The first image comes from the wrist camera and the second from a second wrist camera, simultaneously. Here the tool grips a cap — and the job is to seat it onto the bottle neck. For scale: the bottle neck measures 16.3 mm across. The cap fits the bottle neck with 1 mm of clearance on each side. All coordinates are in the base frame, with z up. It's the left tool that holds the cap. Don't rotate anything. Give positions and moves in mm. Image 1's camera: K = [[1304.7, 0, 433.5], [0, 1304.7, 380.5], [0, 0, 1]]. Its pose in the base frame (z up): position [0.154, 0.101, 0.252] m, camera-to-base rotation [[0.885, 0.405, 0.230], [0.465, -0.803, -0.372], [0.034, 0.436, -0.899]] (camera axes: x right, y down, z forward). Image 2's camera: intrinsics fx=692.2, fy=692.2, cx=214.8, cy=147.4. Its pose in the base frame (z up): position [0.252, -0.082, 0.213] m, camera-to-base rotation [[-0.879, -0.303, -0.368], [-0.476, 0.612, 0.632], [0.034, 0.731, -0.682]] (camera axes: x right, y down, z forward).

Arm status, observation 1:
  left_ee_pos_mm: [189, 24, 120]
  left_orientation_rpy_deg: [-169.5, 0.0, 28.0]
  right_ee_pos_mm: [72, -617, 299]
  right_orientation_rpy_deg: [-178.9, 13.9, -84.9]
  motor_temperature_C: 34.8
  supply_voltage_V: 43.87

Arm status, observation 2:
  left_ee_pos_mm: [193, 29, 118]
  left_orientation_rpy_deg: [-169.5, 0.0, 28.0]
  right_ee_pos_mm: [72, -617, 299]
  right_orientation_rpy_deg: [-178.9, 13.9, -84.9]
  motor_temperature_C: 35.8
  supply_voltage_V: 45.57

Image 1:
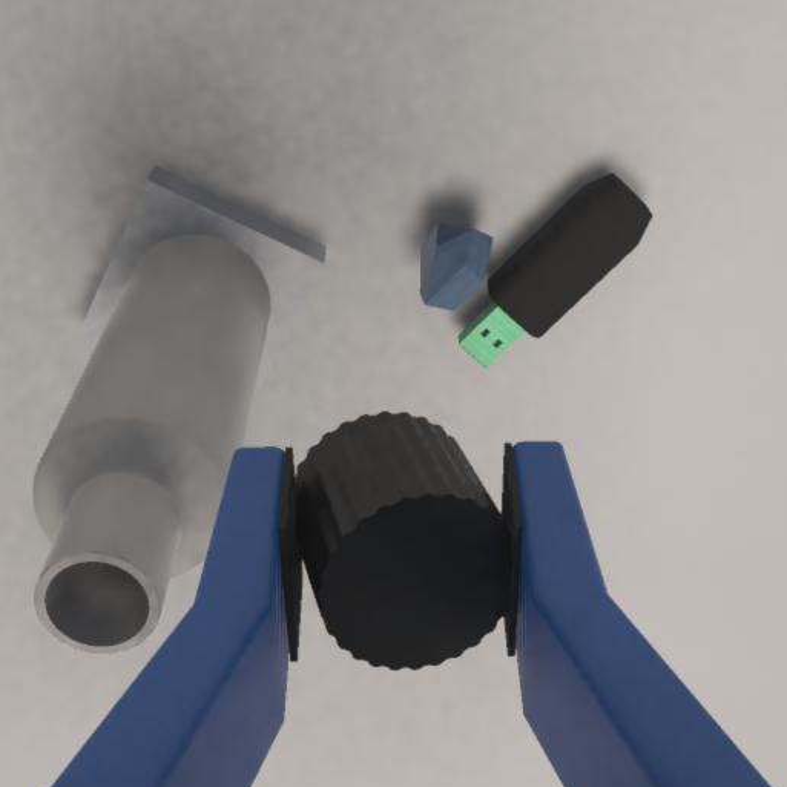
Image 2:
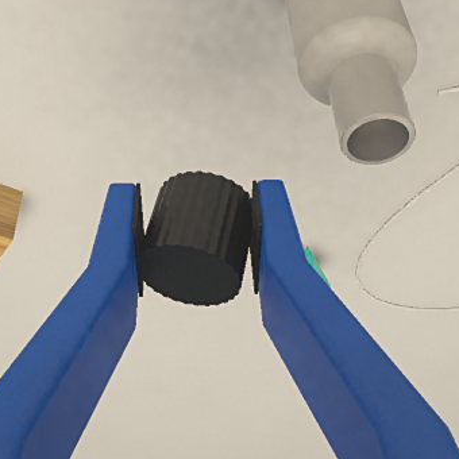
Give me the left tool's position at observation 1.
[189, 24, 120]
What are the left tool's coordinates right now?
[193, 29, 118]
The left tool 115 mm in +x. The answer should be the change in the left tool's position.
[115, 0, 0]
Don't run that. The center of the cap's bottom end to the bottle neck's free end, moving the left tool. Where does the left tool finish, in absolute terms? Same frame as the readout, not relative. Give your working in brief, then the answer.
Now at [193, 29, 118]
Move by [-25, -32, -3]
x: 193 - 25 = 168
y: 29 - 32 = -3
z: 118 - 3 = 115
So: [168, -3, 115]
